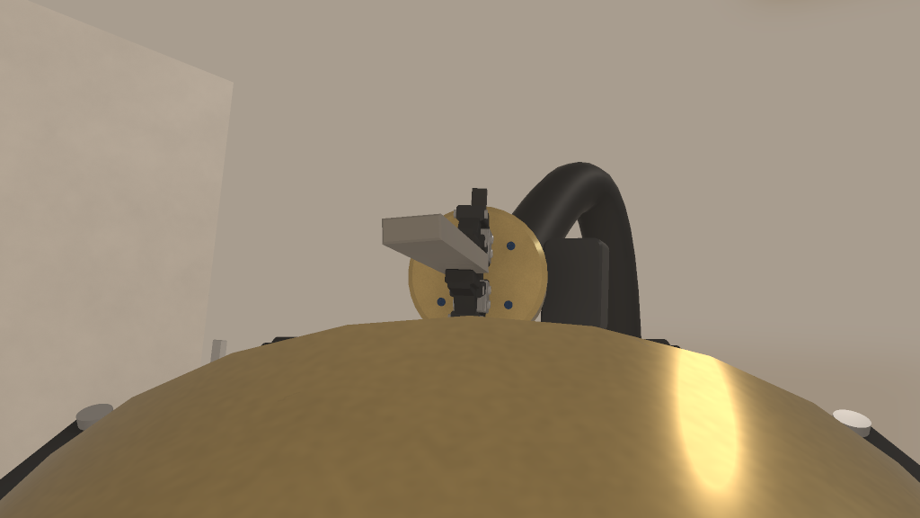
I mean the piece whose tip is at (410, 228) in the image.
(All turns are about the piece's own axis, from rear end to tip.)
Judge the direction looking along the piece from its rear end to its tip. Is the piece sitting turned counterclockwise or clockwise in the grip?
Clockwise
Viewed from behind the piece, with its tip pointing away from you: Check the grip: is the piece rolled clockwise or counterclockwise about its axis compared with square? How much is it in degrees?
5° clockwise
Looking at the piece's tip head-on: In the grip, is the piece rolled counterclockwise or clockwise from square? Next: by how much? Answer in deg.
5° counterclockwise
